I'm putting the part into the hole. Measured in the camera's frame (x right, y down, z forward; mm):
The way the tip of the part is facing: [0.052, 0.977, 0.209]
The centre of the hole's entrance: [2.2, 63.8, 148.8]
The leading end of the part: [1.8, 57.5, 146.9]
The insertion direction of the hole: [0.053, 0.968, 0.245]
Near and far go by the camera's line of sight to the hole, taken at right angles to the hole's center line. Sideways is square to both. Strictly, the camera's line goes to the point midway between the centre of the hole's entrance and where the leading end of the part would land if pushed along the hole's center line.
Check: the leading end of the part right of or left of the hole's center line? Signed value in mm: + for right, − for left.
-0.1
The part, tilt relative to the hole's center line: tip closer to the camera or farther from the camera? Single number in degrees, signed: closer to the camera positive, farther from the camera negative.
2
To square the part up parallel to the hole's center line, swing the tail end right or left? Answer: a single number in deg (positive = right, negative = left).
0
